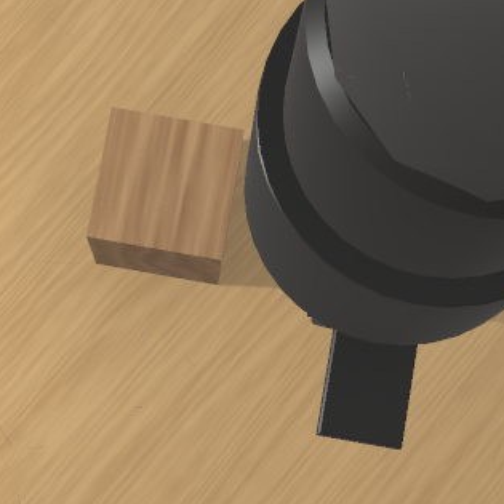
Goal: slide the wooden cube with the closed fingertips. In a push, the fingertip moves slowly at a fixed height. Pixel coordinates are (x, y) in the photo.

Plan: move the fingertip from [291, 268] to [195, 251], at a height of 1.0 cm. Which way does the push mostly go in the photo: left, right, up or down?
left

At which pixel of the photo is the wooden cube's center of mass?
[167, 199]

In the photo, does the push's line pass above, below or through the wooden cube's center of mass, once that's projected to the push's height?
Below it

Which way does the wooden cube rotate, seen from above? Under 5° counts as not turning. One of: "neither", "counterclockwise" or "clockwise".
clockwise
